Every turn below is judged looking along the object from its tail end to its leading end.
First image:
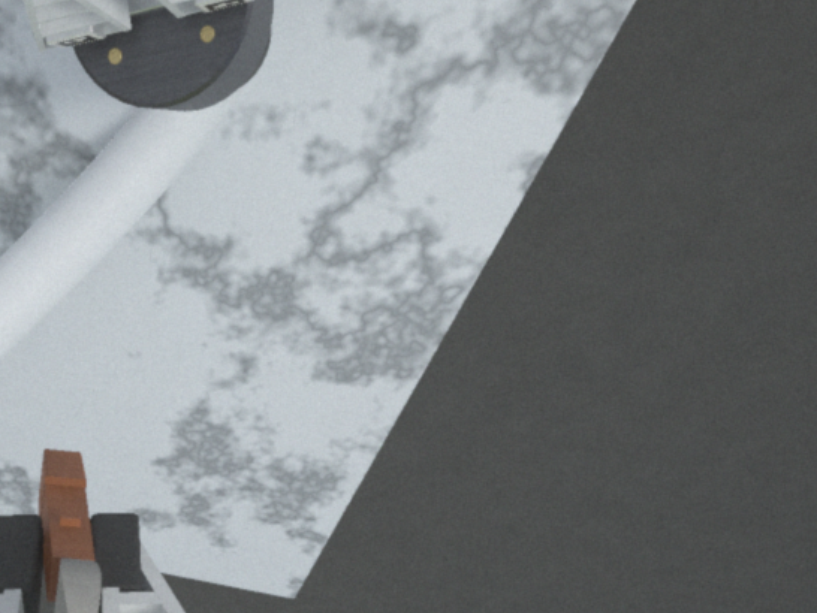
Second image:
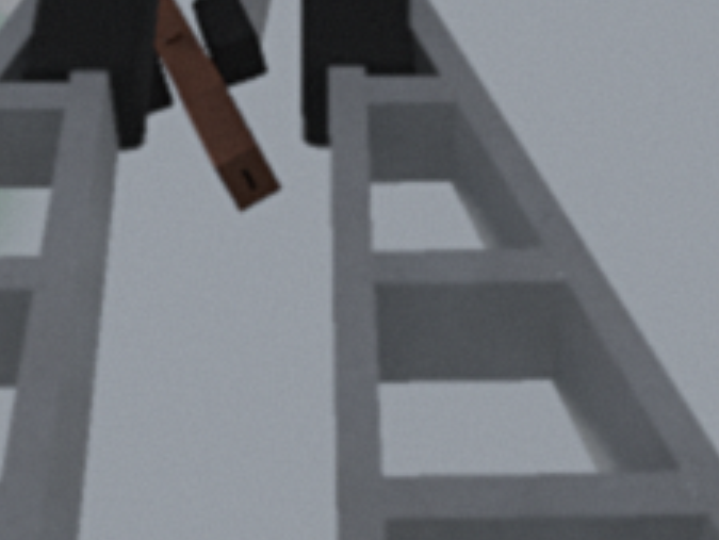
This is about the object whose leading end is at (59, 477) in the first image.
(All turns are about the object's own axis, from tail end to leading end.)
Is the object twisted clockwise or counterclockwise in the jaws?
clockwise
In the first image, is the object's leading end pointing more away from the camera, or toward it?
away
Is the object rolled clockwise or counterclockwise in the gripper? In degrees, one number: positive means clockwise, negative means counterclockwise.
9
